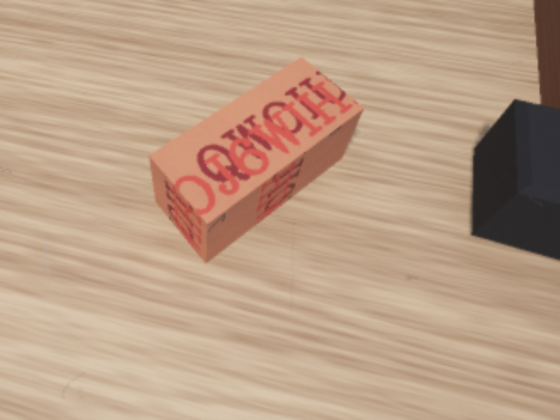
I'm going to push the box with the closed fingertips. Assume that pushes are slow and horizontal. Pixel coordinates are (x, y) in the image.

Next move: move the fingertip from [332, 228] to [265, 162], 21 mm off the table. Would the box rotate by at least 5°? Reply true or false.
false
